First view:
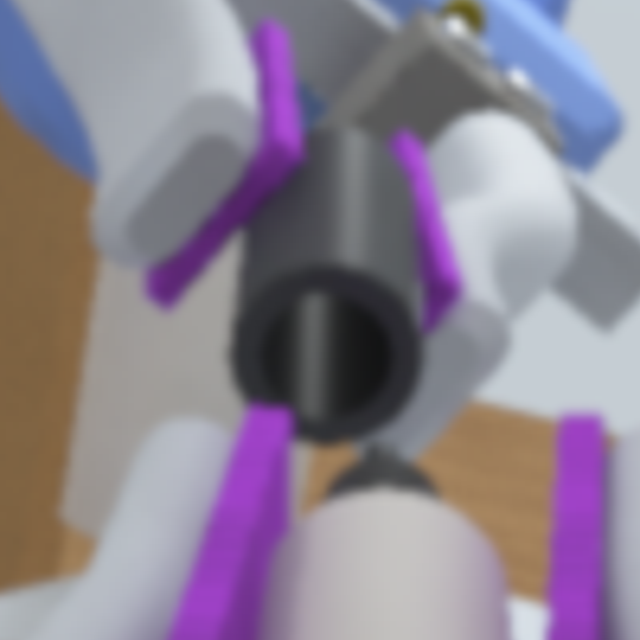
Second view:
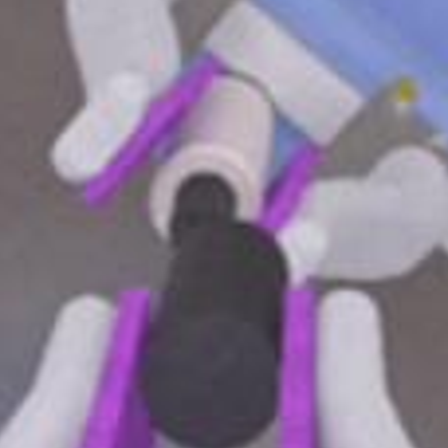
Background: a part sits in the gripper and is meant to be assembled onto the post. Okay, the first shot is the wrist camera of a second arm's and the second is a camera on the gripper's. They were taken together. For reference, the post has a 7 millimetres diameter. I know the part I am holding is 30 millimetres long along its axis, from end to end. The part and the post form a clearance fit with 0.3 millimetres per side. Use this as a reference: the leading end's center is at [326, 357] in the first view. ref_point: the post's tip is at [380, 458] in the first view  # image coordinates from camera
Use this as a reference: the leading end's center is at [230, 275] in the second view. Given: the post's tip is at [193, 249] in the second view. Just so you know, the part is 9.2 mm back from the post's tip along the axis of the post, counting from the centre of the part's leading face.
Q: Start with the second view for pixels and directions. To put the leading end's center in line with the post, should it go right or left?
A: left
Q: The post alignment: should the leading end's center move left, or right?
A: left
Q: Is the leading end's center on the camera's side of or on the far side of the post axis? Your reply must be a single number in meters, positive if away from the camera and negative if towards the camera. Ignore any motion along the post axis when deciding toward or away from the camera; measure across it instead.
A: -0.0010
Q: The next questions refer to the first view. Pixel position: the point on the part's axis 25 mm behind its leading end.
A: [330, 228]
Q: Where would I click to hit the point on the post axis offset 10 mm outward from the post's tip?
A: [379, 394]
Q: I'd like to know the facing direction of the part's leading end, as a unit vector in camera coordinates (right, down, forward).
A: [0.07, 0.32, -0.94]
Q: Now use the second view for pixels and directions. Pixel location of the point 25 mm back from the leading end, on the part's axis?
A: [214, 364]
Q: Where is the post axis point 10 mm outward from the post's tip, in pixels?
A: [186, 279]
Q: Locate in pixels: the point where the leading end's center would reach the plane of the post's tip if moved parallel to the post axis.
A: [234, 248]
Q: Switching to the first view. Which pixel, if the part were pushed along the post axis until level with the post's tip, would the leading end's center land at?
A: [325, 413]
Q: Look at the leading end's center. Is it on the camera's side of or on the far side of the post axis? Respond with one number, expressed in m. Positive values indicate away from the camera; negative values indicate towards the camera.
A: -0.0026
